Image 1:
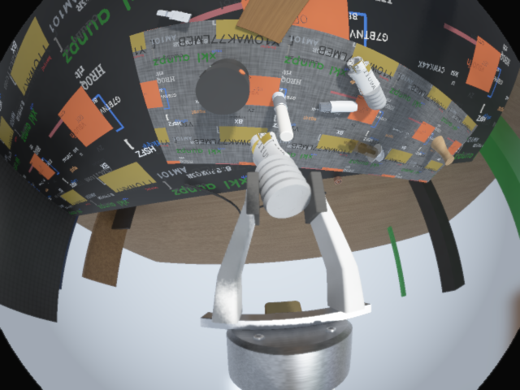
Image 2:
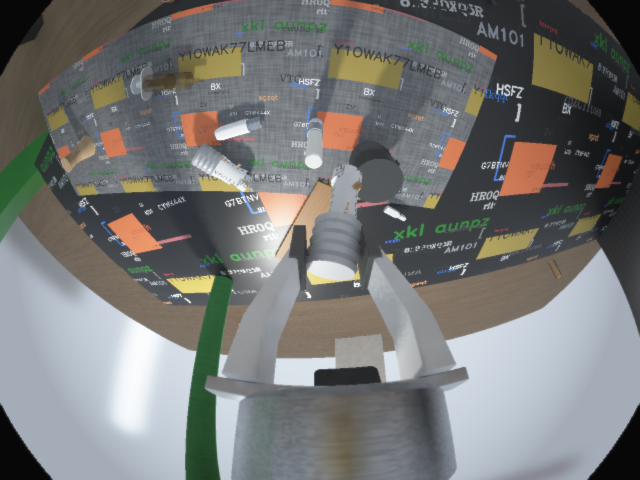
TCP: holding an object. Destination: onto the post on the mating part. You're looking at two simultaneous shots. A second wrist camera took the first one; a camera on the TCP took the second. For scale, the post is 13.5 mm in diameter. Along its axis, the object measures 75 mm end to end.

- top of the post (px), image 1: (286, 136)
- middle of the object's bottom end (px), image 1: (261, 143)
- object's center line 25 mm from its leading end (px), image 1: (268, 157)
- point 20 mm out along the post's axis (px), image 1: (289, 151)
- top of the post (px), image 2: (313, 161)
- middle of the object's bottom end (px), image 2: (347, 174)
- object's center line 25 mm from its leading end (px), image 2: (343, 200)
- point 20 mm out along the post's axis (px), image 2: (313, 175)
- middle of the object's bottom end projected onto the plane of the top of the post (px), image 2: (346, 165)
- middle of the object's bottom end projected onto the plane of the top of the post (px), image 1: (260, 134)
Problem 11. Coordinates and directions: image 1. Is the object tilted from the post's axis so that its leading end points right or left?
left
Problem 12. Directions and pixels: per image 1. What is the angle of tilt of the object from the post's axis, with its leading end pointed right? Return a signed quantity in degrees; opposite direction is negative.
-13
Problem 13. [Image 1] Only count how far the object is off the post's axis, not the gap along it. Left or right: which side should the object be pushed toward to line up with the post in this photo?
right
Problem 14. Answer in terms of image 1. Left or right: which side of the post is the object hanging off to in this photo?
left
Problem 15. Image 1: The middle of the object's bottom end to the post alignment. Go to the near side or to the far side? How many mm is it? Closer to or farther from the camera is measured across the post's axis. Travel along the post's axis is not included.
far side, 7 mm
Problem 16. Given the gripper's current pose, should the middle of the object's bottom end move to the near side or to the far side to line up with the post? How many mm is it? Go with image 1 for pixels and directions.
far side, 7 mm
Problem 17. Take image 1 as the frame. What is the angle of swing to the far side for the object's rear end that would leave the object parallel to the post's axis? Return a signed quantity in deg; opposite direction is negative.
12
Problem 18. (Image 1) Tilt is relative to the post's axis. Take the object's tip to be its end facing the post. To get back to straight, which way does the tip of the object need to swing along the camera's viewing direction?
Toward the camera
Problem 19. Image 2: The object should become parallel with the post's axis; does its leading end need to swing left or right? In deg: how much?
left, 13°
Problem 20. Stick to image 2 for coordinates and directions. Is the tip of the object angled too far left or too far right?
Too far right
